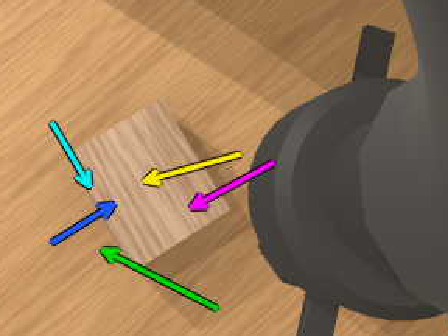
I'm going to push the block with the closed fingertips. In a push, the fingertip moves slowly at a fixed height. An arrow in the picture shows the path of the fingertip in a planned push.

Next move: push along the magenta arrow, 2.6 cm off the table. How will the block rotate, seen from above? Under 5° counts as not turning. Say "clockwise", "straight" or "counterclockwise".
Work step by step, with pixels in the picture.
The push goes from [272, 163] to [192, 207].
In the picture, it goes mostly left.
The center of mass is at [145, 183].
The push's line passes below the center of mass.
Pushing left, below the center of mass, turns it clockwise.
Answer: clockwise
